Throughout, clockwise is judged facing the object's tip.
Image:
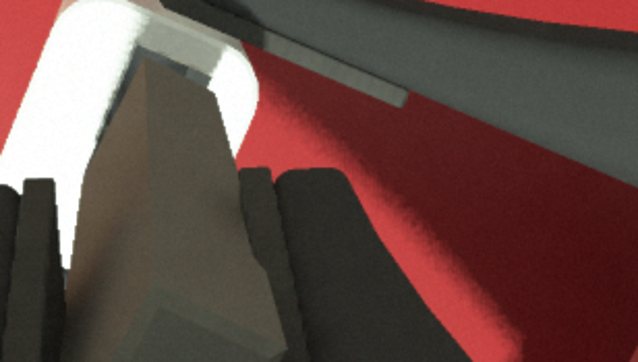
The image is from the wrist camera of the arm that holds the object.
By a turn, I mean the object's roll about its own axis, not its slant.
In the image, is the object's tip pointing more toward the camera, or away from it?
away

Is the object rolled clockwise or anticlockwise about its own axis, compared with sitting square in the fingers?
anticlockwise

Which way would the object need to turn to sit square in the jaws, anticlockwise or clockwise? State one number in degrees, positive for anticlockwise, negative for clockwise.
-30
